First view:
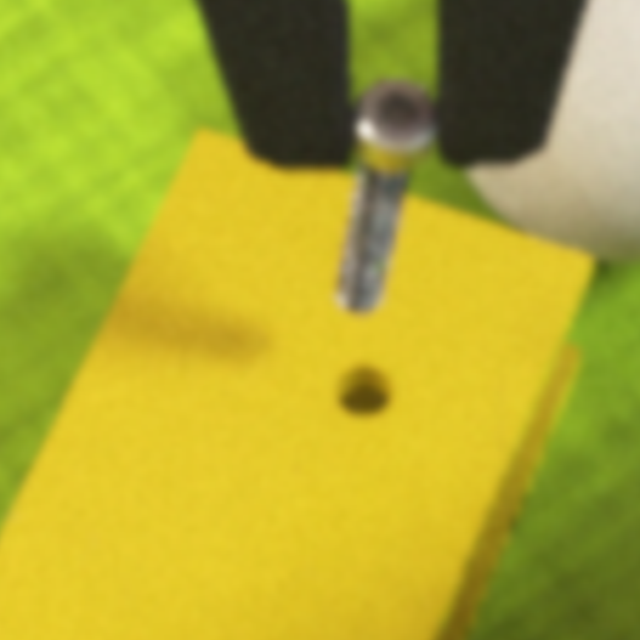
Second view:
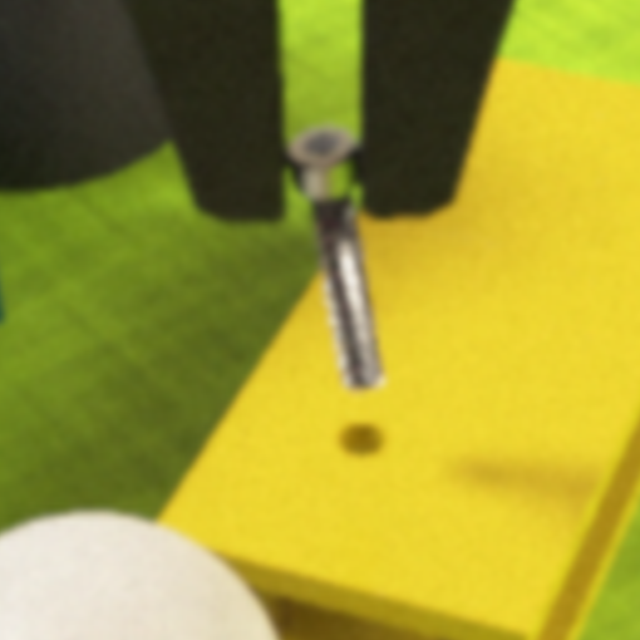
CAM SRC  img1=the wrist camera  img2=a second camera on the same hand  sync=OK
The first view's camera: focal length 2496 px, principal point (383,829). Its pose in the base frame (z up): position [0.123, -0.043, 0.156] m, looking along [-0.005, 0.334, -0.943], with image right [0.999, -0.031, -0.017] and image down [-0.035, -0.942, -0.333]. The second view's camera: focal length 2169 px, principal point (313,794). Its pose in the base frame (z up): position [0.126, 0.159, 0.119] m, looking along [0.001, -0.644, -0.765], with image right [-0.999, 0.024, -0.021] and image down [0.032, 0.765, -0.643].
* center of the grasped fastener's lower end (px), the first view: (358,295)
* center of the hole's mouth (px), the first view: (363,391)
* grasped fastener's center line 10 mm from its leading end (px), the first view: (377,203)
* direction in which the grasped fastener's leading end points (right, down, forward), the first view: [-0.12, 0.33, 0.94]
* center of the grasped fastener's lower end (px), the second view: (363,379)
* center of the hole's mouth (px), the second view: (362,439)
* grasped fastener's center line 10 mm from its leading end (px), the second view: (342,261)
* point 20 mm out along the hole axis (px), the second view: (360,207)
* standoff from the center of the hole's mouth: 7.5 mm
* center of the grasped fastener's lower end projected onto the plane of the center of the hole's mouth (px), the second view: (364,461)
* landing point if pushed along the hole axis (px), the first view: (361,357)
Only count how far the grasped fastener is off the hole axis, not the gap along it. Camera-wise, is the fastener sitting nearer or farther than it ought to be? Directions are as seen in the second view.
nearer
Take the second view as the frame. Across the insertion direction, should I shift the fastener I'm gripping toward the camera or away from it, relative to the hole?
I should shift it away from the camera.
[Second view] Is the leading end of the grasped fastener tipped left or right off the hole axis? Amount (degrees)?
8° right
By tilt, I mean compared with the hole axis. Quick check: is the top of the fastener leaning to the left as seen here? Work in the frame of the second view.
Yes.
